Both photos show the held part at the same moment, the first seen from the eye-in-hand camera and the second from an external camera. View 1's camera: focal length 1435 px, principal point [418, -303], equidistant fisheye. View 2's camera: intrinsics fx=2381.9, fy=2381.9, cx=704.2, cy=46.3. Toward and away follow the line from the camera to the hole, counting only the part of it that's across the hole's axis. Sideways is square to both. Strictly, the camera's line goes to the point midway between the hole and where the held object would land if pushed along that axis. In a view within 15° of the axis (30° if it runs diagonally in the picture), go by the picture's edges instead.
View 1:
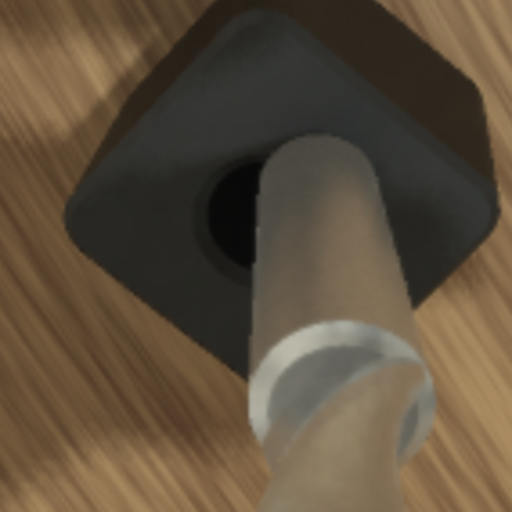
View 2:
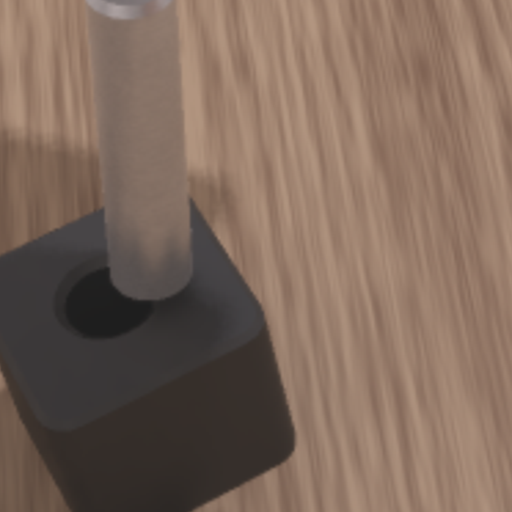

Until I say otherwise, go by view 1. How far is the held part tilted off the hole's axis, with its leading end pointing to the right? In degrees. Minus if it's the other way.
-3.4
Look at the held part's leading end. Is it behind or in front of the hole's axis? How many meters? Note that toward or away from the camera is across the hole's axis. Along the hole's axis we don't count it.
In front, 0.005 m
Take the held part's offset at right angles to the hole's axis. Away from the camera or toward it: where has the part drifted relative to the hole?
Toward it
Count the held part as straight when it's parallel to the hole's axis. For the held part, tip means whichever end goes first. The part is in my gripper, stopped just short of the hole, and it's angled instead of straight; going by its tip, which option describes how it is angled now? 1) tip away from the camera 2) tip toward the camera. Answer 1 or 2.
1
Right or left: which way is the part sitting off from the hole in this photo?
right
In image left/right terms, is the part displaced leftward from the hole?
No
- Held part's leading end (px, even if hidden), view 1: [318, 188]
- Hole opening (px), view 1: [267, 223]
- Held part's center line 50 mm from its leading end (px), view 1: [340, 389]
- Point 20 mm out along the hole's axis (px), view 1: [246, 317]
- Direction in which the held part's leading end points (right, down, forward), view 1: [-0.09, 0.08, 0.99]
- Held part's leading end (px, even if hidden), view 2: [152, 275]
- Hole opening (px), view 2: [107, 295]
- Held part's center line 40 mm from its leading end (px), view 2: [136, 63]
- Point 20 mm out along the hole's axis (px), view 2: [76, 206]
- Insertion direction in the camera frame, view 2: [0.02, 0.67, 0.74]
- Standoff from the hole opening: 0.001 m
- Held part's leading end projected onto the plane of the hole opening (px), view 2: [153, 279]
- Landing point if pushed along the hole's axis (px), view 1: [318, 185]
